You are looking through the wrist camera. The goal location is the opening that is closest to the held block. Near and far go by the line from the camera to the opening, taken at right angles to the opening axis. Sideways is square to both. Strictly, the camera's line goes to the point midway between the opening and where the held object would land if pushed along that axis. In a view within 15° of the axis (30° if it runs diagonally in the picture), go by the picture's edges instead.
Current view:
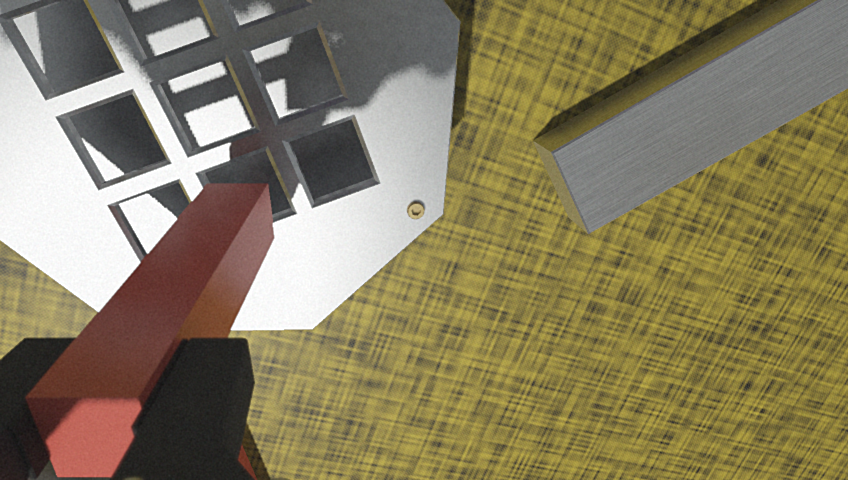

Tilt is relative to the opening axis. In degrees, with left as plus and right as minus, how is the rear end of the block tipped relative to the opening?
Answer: +5.2°
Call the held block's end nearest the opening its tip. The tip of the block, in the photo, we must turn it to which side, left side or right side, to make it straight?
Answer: left
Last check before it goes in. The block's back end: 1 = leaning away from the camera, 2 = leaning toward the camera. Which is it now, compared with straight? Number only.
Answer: 1
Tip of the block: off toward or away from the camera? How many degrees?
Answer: Toward, 9.8°
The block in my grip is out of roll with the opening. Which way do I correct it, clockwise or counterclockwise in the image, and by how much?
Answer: Counterclockwise, by 17.9°.
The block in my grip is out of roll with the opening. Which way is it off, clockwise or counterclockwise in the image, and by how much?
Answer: Clockwise, by 17.9°.
